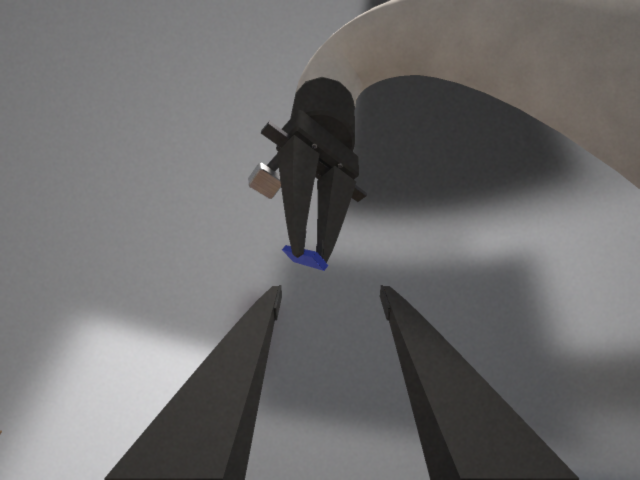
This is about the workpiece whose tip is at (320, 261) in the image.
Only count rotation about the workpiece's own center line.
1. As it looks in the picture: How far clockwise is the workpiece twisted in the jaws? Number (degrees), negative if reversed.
17
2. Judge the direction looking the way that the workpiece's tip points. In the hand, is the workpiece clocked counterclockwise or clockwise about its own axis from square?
counterclockwise
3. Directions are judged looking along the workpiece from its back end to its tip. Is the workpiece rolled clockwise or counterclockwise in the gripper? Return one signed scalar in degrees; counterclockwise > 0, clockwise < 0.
17
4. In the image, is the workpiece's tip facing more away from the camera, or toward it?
toward
